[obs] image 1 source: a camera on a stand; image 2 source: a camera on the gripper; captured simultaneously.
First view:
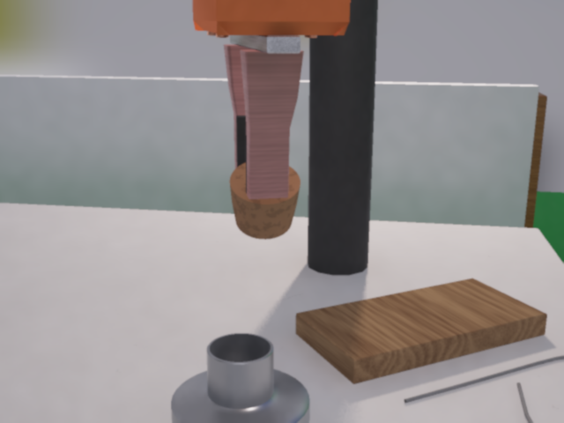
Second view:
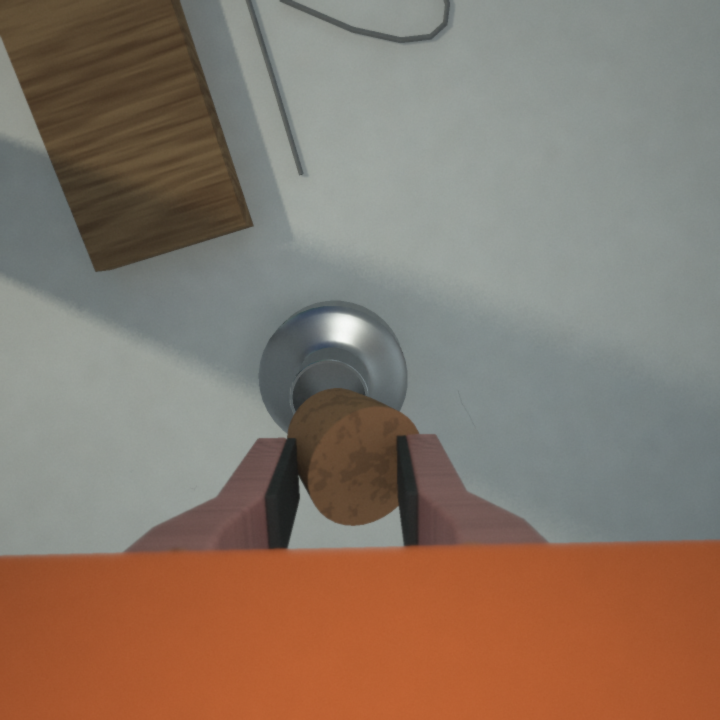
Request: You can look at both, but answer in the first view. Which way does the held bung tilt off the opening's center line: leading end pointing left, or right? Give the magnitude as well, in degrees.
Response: 1° left
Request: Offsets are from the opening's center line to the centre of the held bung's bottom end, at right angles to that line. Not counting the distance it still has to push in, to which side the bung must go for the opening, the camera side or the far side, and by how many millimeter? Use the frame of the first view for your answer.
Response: To the far side, 3.8 mm.
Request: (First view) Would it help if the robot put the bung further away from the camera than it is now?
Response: Yes
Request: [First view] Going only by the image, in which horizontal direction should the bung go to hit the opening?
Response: Leftward
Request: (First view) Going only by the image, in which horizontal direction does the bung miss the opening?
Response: Rightward
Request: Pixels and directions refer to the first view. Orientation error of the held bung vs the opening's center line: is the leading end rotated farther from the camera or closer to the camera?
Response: farther
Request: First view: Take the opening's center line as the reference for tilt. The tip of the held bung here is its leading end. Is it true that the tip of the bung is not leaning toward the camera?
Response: Yes
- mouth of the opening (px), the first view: x=240, y=347
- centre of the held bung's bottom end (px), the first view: x=263, y=219
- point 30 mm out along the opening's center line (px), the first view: x=239, y=289
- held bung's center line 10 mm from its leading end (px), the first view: x=264, y=203
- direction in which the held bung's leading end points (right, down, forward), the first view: [-0.04, 0.74, 0.67]
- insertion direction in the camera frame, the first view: [-0.01, 0.96, 0.27]
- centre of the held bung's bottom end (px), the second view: x=331, y=432
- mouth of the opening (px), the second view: x=329, y=398
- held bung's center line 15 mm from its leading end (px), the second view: x=354, y=454
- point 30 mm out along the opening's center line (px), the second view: x=323, y=424
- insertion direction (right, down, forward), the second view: [0.01, -0.23, 0.97]
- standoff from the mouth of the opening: 65.3 mm
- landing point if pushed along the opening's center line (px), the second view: x=341, y=372
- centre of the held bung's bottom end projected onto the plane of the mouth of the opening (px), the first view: x=263, y=350
